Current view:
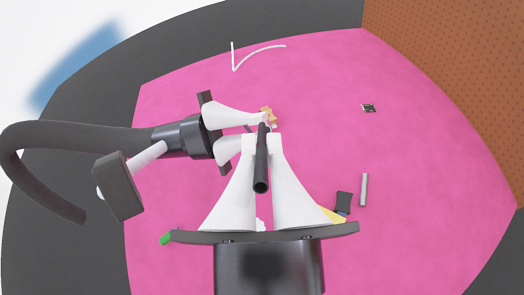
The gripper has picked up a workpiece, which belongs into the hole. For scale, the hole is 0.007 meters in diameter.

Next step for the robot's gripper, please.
Move the workpiece 4.1 mm right and 4.8 mm down in the image. Then push it straight in.
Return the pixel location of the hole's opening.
(266, 130)
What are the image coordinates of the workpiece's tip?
(262, 125)
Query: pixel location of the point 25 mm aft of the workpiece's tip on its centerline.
(261, 133)
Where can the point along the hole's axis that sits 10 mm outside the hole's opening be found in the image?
(267, 133)
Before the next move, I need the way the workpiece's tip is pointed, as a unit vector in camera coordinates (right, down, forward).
[0.01, -0.34, 0.94]
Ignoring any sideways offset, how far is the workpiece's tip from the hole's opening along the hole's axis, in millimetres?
Hard to tell from this far: probably 0 to 15 mm. A closer look would help.
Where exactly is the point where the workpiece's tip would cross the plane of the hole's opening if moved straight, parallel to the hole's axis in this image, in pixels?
(262, 124)
